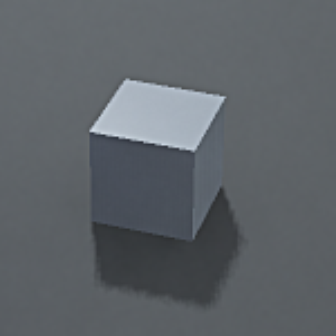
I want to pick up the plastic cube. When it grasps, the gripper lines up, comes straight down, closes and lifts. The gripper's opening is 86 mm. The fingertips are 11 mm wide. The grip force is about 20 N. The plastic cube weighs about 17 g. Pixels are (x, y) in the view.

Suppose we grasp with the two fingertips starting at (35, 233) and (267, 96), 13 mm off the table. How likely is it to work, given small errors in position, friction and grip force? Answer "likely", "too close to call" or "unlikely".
likely
